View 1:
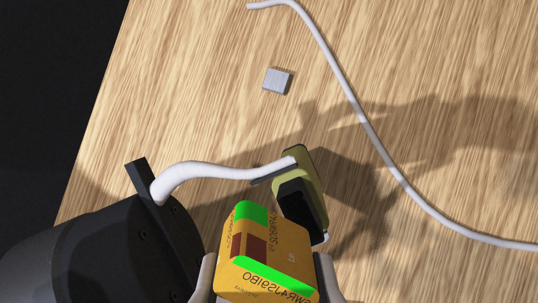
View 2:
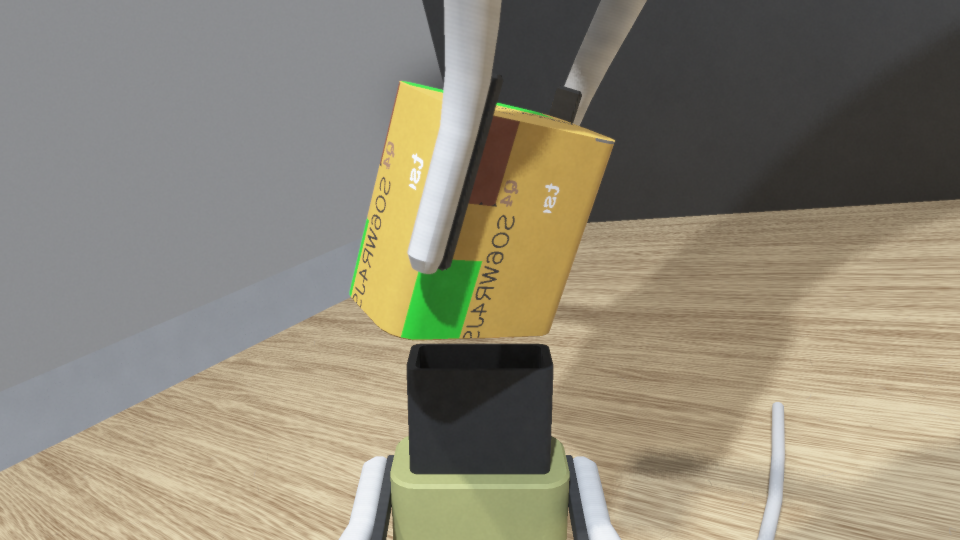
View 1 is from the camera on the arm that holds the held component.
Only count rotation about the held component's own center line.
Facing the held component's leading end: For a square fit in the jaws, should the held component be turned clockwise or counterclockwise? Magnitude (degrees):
Clockwise, 30°
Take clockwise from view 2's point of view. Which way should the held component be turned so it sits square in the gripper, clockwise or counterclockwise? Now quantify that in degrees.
Counterclockwise, 30°
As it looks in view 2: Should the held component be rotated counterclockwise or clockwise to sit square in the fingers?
Counterclockwise
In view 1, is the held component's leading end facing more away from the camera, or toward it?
Away
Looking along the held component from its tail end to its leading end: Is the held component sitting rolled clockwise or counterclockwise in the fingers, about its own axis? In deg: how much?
Clockwise, 30°
